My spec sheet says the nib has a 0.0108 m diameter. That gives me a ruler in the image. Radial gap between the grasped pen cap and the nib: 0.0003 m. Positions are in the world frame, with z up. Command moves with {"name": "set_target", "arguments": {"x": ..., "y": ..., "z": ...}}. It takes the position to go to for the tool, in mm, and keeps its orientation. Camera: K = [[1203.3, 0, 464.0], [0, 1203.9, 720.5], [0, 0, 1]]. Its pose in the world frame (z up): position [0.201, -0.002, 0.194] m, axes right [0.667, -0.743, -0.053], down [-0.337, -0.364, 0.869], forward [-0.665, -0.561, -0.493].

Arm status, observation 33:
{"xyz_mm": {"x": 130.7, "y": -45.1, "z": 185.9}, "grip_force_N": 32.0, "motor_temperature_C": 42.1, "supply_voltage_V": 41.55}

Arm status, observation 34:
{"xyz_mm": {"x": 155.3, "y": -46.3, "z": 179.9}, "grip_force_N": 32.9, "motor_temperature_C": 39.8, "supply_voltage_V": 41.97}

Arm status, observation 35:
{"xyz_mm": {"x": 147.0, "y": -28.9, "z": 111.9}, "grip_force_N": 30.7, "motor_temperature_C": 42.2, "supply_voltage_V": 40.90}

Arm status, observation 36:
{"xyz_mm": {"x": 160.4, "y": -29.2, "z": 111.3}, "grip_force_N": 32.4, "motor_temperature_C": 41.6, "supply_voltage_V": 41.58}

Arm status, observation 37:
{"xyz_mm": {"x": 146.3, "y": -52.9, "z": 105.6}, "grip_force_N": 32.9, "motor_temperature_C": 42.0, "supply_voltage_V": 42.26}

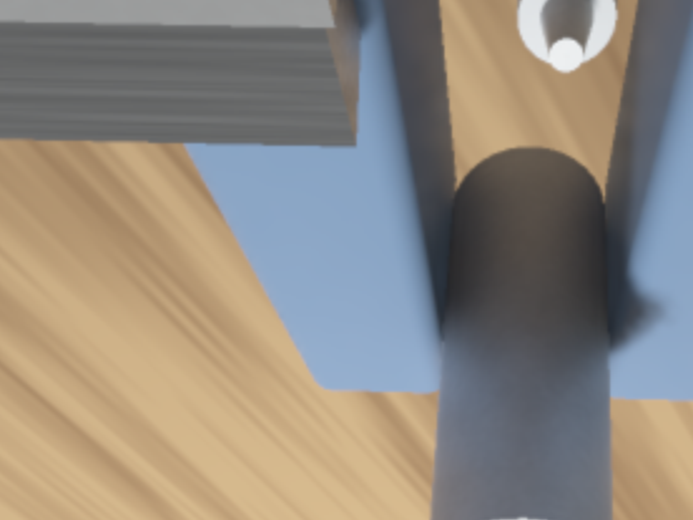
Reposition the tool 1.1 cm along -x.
{"name": "set_target", "arguments": {"x": 135.3, "y": -52.9, "z": 105.6}}
